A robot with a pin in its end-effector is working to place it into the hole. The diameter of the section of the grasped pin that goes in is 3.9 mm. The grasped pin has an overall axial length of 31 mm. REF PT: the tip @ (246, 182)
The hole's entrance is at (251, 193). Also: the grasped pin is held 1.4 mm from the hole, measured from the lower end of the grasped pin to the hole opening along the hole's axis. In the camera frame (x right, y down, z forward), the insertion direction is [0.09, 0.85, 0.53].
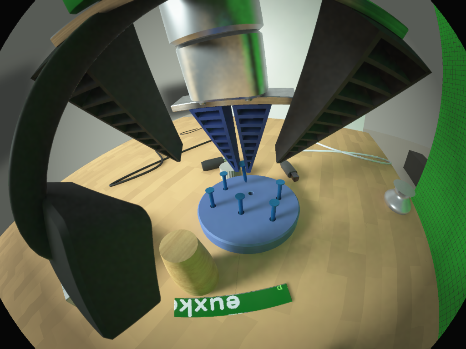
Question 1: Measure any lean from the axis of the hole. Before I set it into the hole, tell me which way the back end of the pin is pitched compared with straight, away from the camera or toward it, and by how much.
Toward the camera by 15°
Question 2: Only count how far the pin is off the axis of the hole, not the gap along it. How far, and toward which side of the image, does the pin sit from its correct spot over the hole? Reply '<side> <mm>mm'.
left 5.1mm
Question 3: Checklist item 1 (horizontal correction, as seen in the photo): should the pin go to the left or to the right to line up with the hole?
Right
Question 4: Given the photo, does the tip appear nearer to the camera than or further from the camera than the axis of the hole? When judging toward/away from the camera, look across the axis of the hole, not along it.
further
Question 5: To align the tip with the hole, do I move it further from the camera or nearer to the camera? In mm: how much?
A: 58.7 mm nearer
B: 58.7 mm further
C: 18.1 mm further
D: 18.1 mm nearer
D
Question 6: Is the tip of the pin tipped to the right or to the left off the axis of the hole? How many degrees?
4° right
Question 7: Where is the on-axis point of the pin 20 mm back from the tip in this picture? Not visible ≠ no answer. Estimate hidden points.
(243, 170)
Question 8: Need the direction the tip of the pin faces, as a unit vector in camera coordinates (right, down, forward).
[0.17, 0.68, 0.72]
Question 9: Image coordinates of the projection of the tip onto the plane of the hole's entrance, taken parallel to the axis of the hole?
(246, 183)
